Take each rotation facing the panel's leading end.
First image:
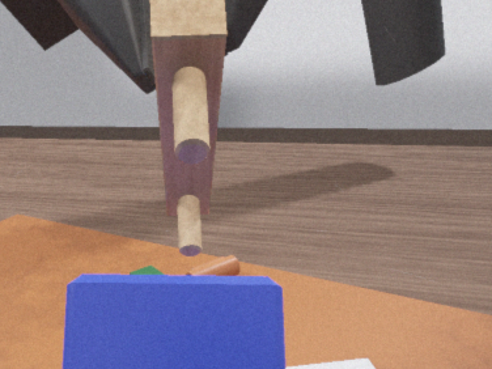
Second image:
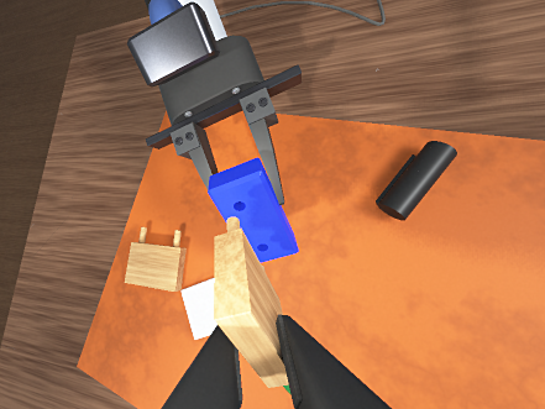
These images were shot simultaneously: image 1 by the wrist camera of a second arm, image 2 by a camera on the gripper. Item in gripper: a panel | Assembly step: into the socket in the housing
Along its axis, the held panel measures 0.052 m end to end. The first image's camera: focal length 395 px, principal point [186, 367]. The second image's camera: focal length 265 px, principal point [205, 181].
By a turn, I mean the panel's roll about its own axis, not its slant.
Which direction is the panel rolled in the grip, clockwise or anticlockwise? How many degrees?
clockwise, 26°
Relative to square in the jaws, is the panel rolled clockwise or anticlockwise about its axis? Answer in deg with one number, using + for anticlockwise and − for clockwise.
-26
